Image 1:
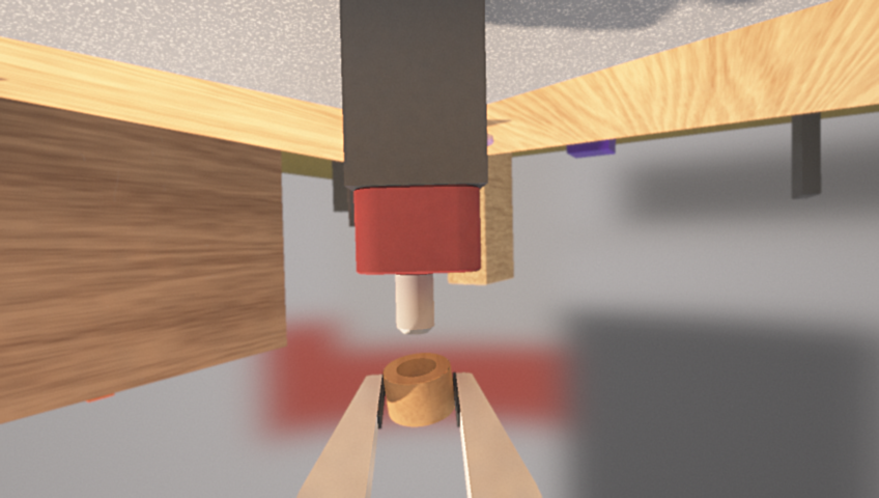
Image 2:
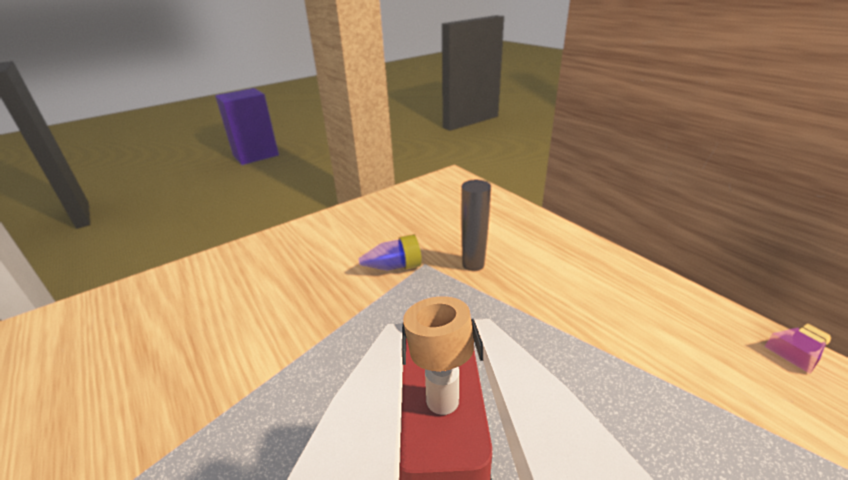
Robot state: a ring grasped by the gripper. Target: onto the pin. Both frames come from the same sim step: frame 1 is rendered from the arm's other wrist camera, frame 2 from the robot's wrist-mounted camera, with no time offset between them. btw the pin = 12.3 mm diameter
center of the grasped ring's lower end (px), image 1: (416, 367)
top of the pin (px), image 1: (415, 331)
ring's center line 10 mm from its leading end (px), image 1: (420, 395)
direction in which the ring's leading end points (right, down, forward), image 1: [-0.13, -0.98, -0.18]
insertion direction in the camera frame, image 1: [-0.02, -1.00, -0.02]
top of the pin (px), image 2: (441, 367)
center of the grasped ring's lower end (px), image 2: (442, 349)
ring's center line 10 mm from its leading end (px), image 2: (438, 325)
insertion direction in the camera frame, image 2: [0.05, 0.83, 0.55]
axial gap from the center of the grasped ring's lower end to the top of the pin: 11.1 mm
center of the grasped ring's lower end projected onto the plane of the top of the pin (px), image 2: (442, 370)
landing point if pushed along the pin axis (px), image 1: (415, 332)

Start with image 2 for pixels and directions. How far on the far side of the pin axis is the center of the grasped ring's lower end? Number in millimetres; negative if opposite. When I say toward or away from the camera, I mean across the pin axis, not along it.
-1.5

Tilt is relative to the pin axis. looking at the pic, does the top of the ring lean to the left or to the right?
left

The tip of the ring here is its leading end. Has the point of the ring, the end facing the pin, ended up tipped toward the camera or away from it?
Toward the camera
